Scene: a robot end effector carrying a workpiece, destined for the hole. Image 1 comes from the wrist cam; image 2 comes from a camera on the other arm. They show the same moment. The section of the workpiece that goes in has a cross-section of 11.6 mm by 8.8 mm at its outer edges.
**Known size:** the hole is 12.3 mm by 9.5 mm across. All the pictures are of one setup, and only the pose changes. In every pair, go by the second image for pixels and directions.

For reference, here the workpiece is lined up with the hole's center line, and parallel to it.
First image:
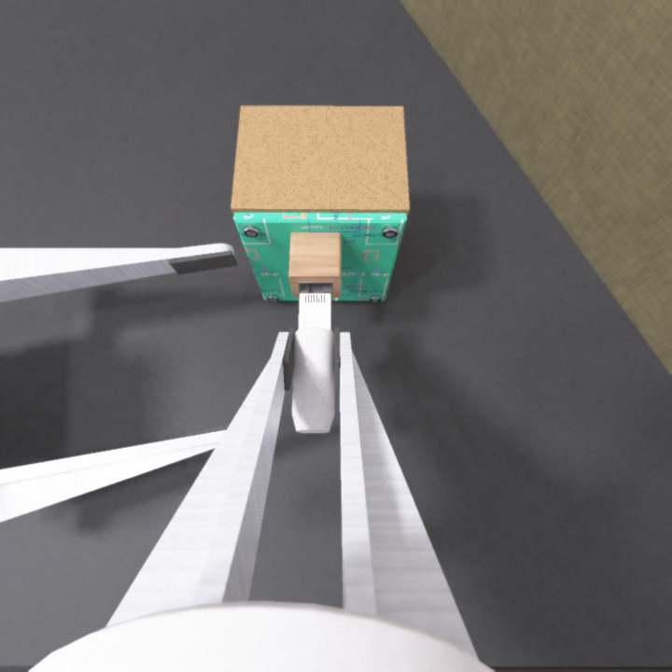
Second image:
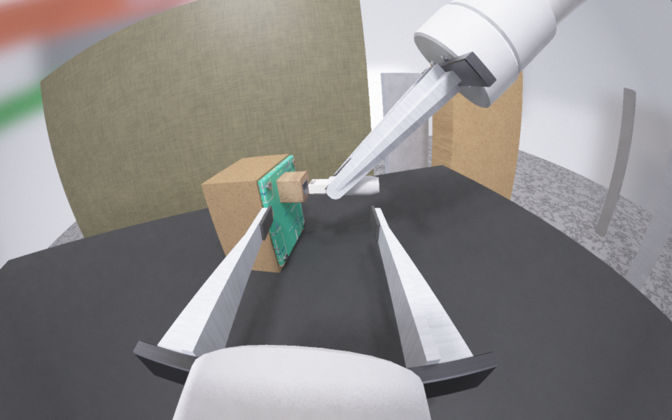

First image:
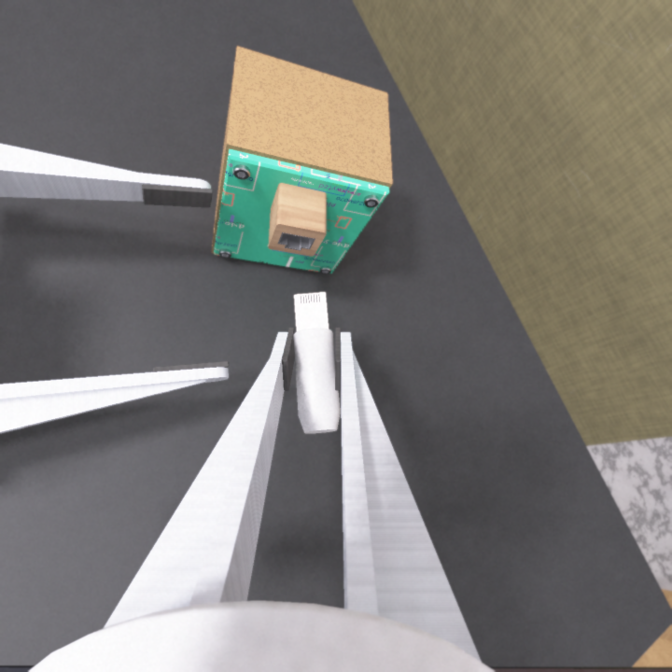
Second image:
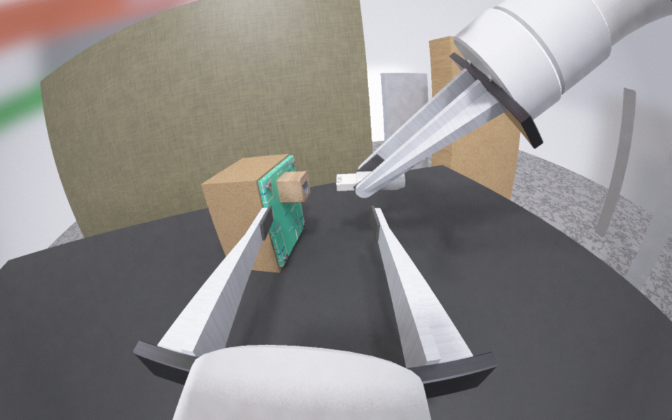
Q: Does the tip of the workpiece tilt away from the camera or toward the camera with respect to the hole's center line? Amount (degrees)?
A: Toward, 5.2°
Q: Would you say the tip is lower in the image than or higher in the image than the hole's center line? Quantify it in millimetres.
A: Higher, 2 mm
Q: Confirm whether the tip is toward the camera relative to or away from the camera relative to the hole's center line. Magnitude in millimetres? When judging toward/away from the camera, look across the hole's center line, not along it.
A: Away, 6 mm

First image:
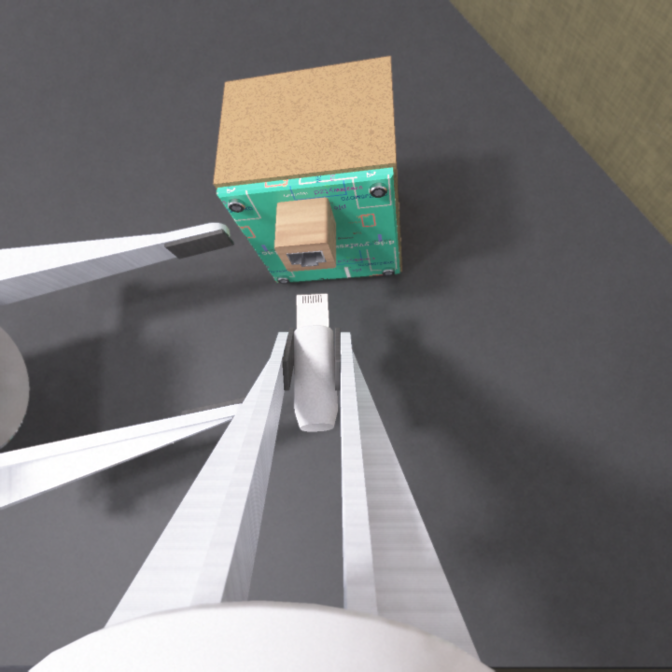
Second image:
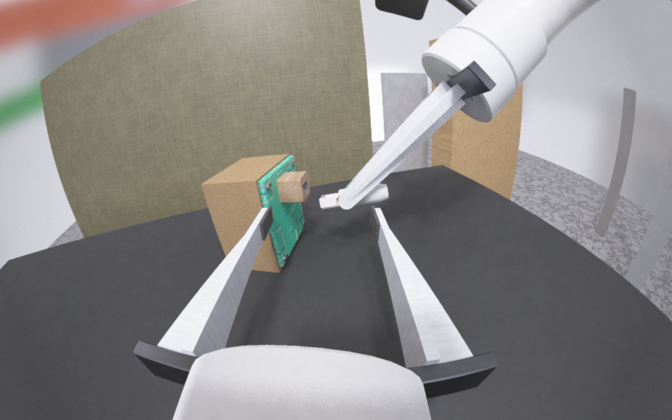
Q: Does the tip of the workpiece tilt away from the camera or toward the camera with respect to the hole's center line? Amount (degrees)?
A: Toward, 1.5°
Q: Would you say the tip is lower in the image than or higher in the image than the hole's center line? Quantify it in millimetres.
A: Lower, 12 mm
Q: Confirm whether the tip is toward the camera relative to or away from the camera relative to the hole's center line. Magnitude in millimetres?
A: Away, 5 mm

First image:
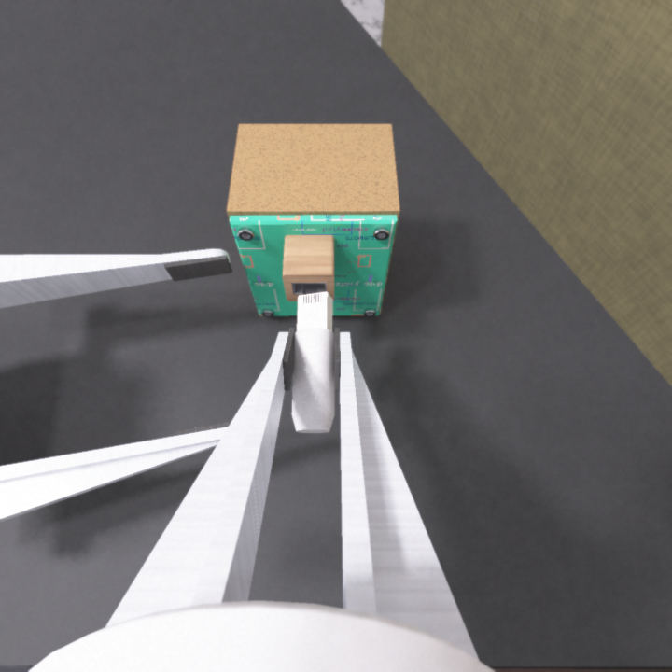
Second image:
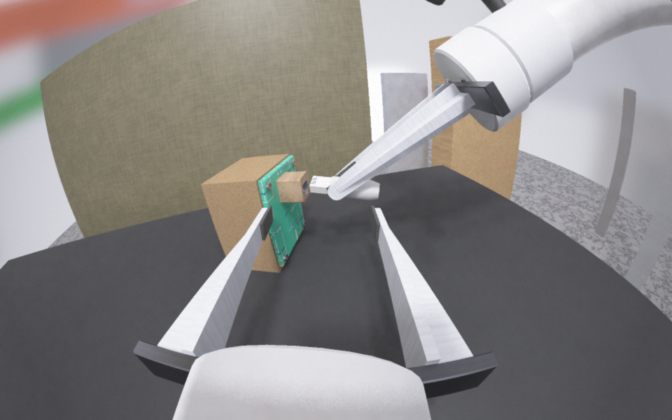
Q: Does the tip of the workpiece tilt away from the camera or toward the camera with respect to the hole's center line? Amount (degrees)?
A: Toward, 2.3°
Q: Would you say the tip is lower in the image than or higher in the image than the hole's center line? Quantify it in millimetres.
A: Higher, 2 mm
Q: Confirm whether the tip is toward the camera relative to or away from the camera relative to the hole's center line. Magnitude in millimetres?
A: Away, 2 mm

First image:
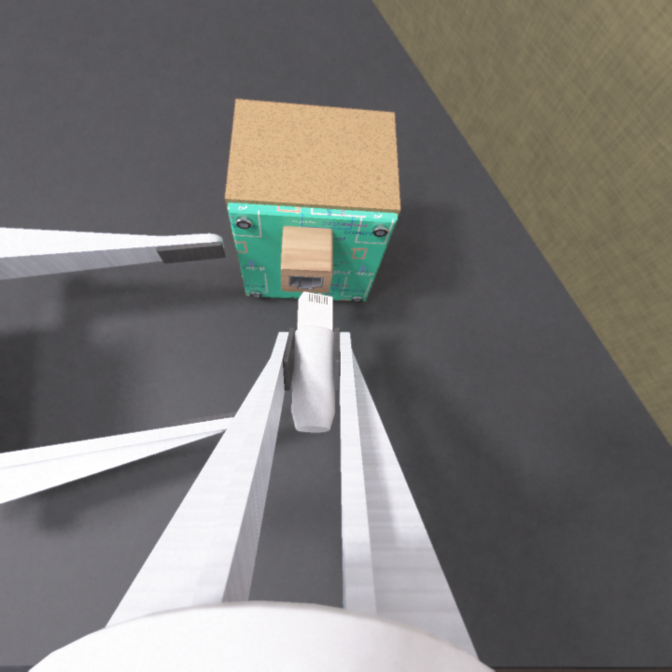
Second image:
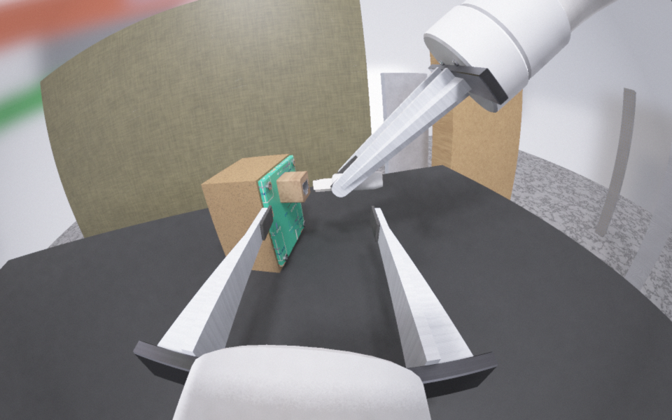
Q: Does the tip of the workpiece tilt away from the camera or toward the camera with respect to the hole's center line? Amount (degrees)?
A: Away, 1.4°
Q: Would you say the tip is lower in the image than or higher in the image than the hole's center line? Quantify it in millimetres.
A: Higher, 1 mm
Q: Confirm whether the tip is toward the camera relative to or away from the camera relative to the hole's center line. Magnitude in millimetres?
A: Away, 4 mm

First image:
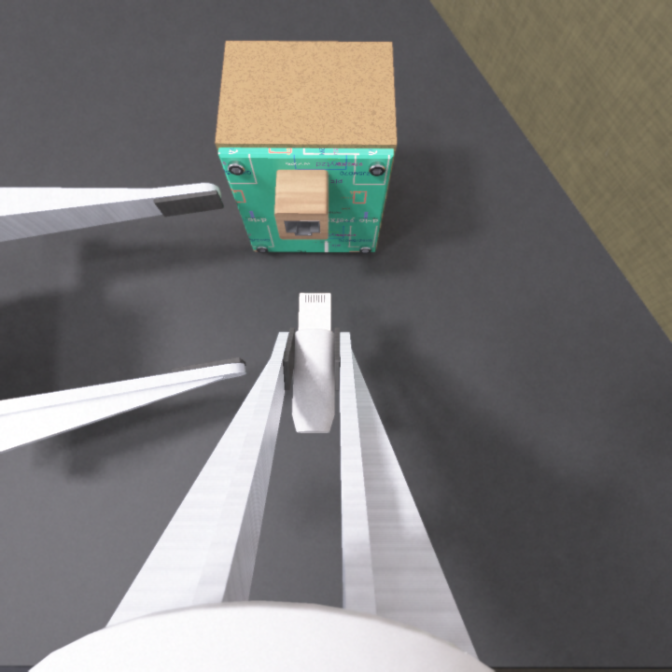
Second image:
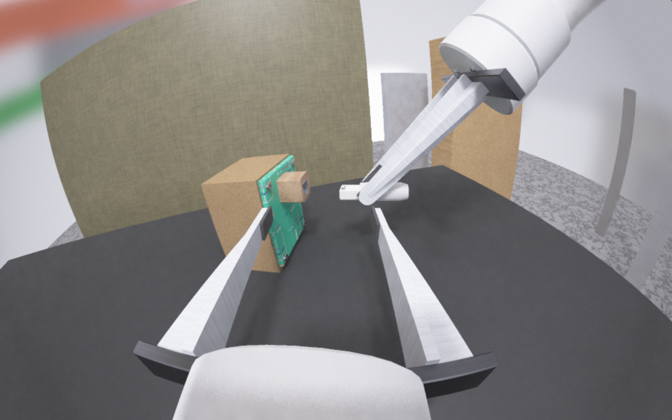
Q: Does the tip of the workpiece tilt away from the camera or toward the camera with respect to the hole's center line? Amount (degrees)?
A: 0.0°
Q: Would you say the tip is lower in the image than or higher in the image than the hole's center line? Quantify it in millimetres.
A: Lower, 5 mm
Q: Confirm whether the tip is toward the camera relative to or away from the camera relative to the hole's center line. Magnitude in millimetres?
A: Away, 8 mm
